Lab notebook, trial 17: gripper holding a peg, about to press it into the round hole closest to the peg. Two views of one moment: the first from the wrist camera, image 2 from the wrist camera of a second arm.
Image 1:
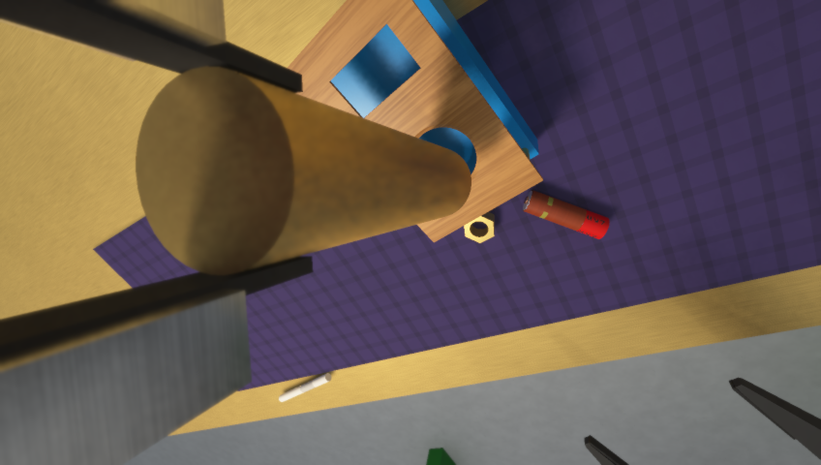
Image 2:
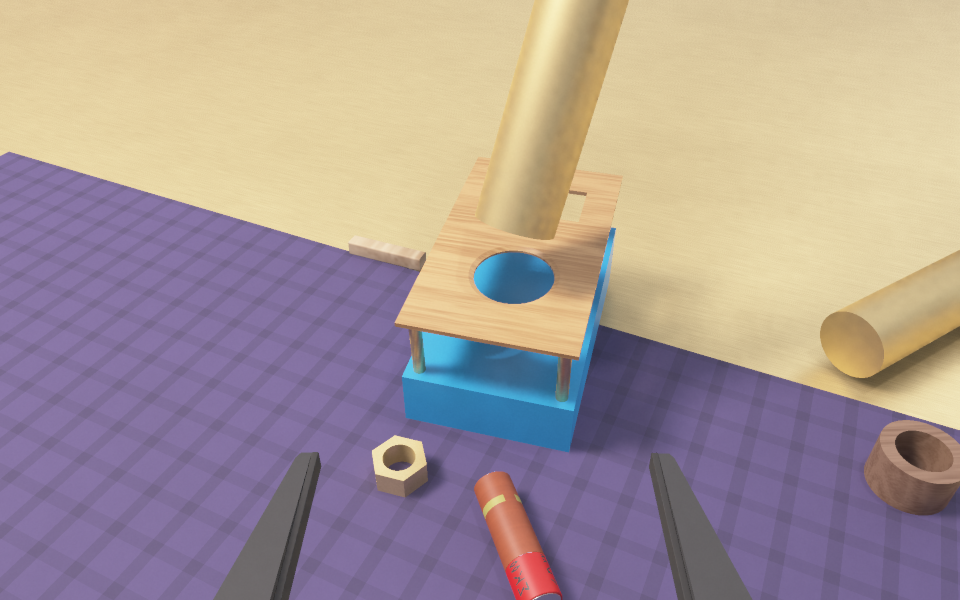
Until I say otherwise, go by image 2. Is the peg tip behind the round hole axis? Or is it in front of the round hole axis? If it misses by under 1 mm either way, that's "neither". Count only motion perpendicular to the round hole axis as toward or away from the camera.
neither
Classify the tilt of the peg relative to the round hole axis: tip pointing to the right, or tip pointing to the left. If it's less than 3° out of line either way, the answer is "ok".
left
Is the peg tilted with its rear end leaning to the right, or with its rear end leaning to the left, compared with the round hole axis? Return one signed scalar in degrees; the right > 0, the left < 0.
15.5
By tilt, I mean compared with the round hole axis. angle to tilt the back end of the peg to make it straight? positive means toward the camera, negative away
+25.8°
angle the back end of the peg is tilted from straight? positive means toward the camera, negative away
-25.8°
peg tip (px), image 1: [437, 182]
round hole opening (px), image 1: [443, 159]
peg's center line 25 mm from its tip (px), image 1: [418, 182]
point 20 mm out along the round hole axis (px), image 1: [438, 178]
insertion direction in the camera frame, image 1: [0.19, -0.58, 0.79]
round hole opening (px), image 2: [514, 274]
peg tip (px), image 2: [514, 225]
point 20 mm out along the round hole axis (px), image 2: [514, 234]
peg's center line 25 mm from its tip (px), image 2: [534, 159]
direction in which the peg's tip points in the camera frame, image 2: [-0.27, 0.92, 0.30]
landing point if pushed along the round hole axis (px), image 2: [514, 274]
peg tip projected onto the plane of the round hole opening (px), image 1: [443, 159]
